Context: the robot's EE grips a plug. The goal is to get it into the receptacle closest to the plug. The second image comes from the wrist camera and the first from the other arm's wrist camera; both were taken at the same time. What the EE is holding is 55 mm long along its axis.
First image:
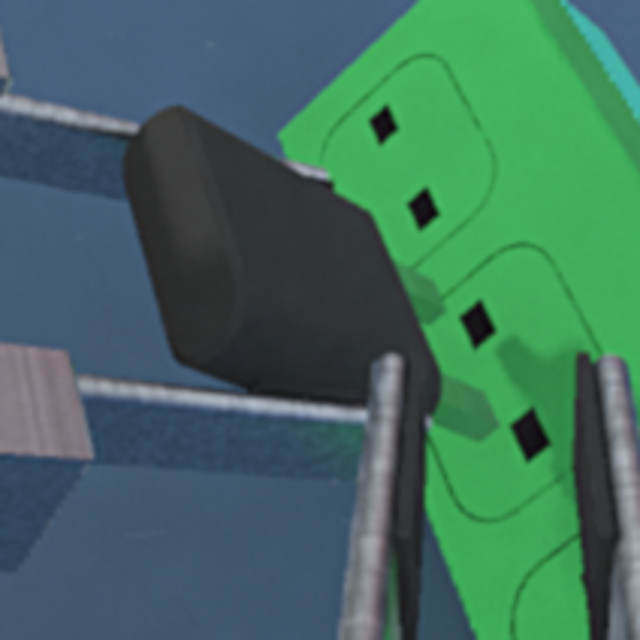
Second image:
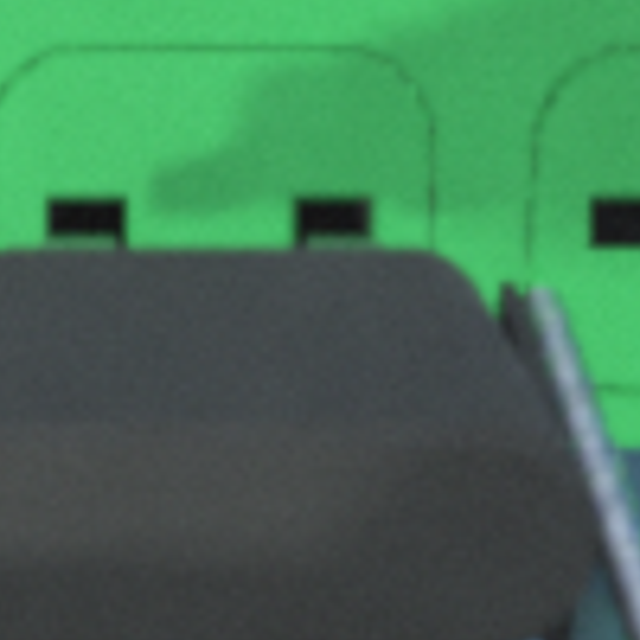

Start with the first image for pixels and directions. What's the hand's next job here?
It's lined up and straight, so push it straight in.
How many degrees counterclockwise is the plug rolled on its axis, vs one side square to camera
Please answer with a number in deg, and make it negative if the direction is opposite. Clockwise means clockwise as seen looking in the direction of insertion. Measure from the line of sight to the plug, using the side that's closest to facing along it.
-32
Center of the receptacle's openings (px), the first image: (503, 377)
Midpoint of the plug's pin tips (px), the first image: (457, 359)
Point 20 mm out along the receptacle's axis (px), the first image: (421, 338)
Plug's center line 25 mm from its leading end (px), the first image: (345, 305)
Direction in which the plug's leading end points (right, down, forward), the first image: [0.59, 0.36, 0.72]
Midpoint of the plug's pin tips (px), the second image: (211, 260)
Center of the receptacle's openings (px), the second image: (209, 222)
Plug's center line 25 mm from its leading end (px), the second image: (215, 358)
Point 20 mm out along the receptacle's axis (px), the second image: (212, 286)
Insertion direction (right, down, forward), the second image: [0.00, -0.19, 0.98]
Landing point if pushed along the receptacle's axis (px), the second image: (210, 227)
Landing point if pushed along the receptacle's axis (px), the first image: (500, 379)
